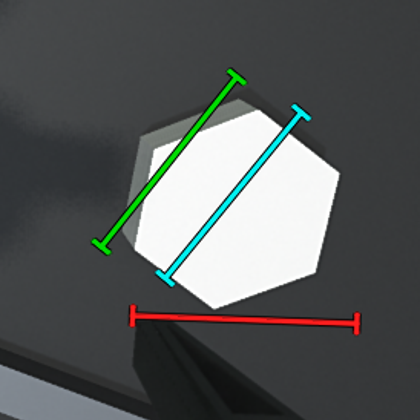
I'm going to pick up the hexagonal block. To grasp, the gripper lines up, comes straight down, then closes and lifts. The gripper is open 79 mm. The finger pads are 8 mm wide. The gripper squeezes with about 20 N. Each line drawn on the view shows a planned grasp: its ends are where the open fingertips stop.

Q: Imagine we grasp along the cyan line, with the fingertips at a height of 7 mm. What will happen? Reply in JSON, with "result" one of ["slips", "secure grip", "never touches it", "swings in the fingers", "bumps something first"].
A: {"result": "secure grip"}
